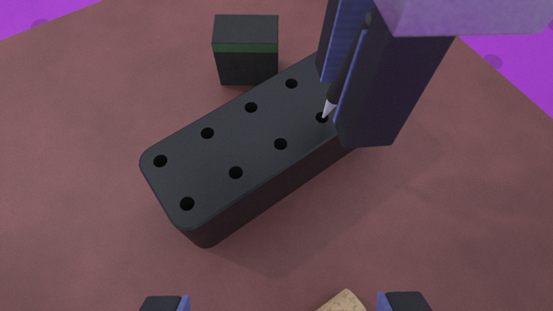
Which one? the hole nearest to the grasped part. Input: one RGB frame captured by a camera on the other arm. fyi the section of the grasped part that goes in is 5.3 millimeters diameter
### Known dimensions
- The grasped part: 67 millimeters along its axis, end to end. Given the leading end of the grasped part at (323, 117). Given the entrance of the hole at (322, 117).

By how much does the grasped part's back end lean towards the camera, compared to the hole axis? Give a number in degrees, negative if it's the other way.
9
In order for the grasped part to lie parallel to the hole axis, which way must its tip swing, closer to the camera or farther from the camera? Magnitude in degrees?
closer, 9°
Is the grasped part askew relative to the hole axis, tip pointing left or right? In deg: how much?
left, 7°
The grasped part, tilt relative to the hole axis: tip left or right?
left
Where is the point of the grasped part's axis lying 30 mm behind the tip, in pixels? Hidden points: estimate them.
(341, 85)
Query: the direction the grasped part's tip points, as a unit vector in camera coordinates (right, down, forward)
[-0.07, 0.25, 0.96]
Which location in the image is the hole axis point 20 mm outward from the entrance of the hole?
(328, 89)
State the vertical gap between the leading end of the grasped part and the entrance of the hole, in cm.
0.0 cm
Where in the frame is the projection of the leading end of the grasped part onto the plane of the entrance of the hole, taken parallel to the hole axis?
(323, 117)
